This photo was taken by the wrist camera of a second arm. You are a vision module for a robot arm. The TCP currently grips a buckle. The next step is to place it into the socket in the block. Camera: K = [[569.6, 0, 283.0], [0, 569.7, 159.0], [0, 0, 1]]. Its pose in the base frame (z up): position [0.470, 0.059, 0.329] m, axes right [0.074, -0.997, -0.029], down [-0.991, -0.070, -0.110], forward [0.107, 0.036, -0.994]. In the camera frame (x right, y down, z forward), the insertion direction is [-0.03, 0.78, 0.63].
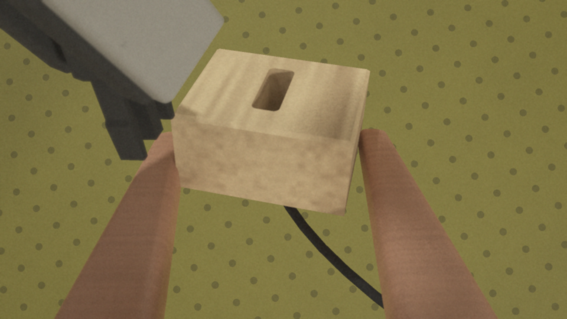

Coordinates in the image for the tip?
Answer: [149, 136]

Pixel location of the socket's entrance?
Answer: [273, 88]

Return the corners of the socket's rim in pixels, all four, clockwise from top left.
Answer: [270, 67], [295, 71], [278, 112], [250, 107]

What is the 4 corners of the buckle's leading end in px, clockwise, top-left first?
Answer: [153, 114], [175, 114], [144, 160], [119, 159]

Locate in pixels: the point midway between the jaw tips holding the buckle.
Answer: [126, 39]

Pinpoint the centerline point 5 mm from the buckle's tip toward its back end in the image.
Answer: [141, 114]

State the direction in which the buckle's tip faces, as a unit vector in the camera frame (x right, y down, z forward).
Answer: [0.14, 0.80, 0.59]

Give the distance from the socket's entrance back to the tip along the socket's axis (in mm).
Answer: 3.3

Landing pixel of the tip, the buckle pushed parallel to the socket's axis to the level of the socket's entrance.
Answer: [151, 150]

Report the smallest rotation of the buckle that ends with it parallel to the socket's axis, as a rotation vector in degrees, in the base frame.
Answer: [7, -2, -7]

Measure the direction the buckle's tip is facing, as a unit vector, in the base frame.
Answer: [-0.72, -0.17, -0.68]

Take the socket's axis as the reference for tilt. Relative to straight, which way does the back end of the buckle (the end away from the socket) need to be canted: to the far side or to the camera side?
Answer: Camera side

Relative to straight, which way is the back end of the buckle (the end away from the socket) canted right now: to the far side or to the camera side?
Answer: Far side

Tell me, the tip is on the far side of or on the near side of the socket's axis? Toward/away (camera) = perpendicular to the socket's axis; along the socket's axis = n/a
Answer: near side

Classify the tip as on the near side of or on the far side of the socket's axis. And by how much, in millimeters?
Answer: 20.6 mm to the near side

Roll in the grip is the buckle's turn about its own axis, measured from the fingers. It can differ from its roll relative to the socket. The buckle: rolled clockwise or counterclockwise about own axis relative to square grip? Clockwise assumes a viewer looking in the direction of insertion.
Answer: counterclockwise

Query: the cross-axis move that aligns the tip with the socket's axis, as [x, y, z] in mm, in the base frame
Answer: [17.8, -21.5, -17.8]

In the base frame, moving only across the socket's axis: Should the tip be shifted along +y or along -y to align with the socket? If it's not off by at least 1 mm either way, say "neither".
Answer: -y

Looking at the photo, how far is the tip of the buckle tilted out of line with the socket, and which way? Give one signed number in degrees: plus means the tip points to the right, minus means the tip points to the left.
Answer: 10°
